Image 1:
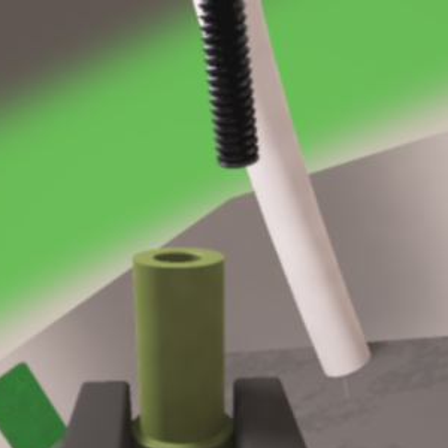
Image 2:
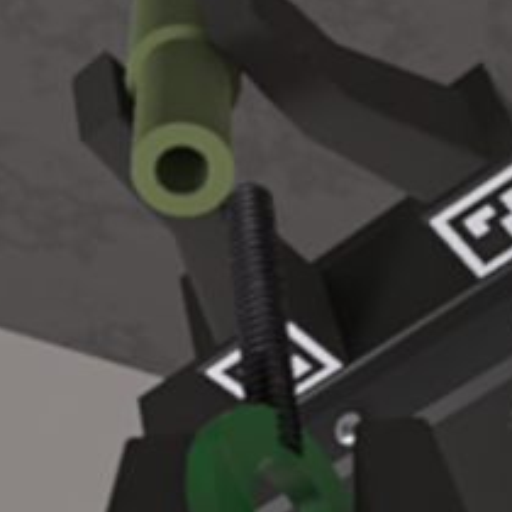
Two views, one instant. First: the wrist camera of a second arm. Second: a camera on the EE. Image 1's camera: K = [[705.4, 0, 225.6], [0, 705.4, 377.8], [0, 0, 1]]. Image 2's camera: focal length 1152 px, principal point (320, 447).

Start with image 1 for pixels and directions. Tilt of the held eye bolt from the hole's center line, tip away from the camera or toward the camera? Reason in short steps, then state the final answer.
If it were straight, the held eye bolt would be seen about 85° from end-on
It's seen about 71° from end-on
Its rear end leans 85 - 71 = 14° toward the camera, so its tip points away from the camera
Answer: away

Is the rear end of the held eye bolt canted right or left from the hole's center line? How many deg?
left, 7°

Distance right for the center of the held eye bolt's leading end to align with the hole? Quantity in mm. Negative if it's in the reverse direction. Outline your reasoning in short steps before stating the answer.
Tip at (238, 161), hole at (178, 256)
Gap along the axis ≈ 11.2 mm
Pushed straight in, it lands at (238, 259)
Its miss has a component of 59.5 px right
Scale that way ≈ 8.37 px/mm
Offset = 59.5 / 8.37 = 7.1 mm
Answer: -7.1

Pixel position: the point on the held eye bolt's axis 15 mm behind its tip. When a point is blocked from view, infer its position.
(222, 14)

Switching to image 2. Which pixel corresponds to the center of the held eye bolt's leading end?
(249, 199)

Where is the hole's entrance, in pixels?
(182, 171)

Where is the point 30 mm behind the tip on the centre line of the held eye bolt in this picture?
(275, 451)

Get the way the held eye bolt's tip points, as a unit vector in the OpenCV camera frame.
[-0.11, -0.84, 0.54]

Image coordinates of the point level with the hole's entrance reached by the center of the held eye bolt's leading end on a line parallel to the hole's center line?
(245, 146)

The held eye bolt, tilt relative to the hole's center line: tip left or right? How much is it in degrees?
left, 2°
